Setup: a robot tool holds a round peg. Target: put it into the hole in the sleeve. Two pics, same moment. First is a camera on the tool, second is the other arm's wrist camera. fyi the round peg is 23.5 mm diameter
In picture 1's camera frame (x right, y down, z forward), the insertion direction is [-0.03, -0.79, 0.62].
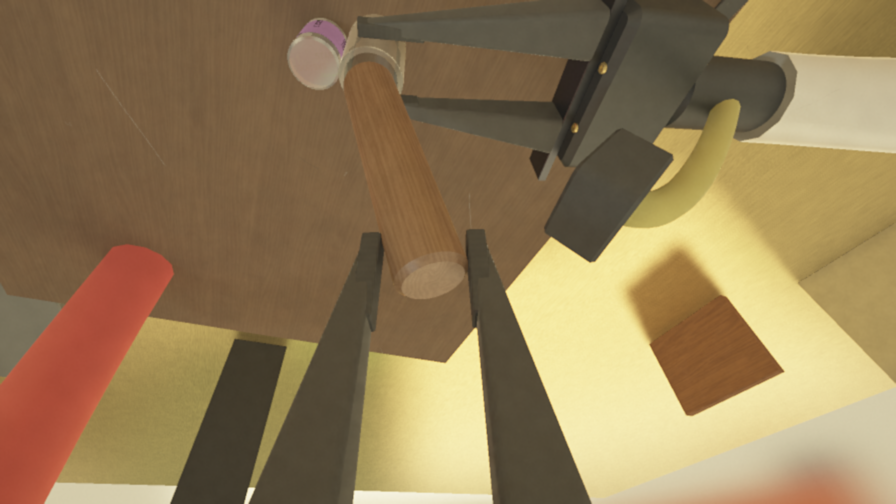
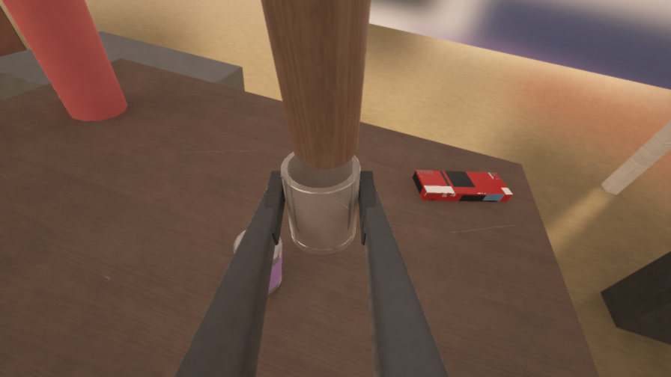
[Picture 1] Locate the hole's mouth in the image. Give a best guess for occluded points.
(371, 80)
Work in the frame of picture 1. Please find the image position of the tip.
(368, 85)
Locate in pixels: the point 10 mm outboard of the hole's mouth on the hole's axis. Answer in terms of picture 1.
(369, 90)
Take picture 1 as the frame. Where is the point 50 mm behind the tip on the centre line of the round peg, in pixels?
(391, 153)
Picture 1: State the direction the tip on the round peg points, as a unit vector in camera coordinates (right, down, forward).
[-0.29, -0.78, 0.55]
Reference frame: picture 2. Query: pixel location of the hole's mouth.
(320, 165)
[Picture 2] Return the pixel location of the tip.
(325, 146)
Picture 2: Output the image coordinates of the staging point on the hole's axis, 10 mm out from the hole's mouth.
(319, 143)
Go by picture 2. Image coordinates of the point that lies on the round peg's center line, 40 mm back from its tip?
(318, 37)
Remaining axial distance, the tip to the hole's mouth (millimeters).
8.6 mm
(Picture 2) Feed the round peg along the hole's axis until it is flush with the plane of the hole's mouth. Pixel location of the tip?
(325, 165)
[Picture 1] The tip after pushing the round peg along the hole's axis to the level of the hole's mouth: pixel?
(370, 76)
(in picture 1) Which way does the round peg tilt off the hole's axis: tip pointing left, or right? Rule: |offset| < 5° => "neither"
Left
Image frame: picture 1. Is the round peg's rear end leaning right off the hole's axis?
Yes
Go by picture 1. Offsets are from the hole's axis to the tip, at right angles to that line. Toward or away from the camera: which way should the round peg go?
Away from the camera
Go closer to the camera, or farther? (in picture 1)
Farther.
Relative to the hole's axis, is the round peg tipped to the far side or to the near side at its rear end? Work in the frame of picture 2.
Near side
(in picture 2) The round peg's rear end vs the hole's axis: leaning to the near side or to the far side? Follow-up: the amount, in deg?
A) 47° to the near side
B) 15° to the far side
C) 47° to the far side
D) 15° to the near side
D
